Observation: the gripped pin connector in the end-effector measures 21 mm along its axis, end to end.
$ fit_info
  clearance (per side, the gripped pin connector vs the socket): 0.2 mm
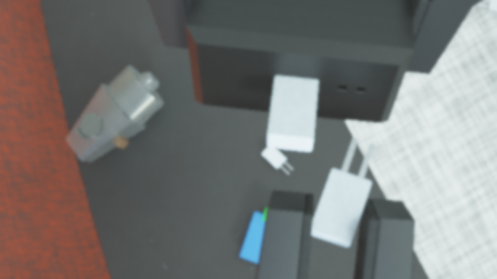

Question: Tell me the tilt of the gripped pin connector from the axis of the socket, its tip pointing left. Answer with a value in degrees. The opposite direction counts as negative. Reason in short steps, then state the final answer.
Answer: Tip at (363, 141)
20 mm back along its center line: (330, 235)
If it were straight, that would be at (360, 235)
The difference has a component of 29.5 px left
At about 5.35 px/mm, that's 29.5 / 5.35 = 5.5 mm
Its rear end leans asin(5.5 / 20) = 16° that way, so its tip points right
So: -16

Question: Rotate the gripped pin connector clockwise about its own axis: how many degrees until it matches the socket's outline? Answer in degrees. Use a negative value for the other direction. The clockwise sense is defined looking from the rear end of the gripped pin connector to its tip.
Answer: 2

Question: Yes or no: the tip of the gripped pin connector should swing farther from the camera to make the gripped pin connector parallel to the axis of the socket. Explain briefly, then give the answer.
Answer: If it were straight, the gripped pin connector would be seen about 61° from end-on
It's seen about 72° from end-on
Its rear end leans 72 - 61 = 11° farther from the camera, so its tip points closer to the camera
So: Yes

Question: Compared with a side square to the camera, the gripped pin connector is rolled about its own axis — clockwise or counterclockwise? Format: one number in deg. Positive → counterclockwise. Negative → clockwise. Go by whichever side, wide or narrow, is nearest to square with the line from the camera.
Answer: 1

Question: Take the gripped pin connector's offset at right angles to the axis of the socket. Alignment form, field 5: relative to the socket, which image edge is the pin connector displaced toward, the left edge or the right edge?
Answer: Right edge

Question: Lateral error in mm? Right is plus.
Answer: 2.8 mm

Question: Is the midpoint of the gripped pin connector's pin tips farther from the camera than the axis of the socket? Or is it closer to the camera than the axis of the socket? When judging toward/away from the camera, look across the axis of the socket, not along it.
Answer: Farther

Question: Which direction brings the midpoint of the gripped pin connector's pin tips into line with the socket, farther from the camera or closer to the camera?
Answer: Closer
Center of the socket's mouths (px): (351, 89)
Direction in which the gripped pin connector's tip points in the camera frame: [0.35, -0.85, 0.40]
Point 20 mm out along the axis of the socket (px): (347, 184)
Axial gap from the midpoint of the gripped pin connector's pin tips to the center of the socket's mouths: 5.4 mm
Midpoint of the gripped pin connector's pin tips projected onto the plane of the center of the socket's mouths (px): (364, 118)
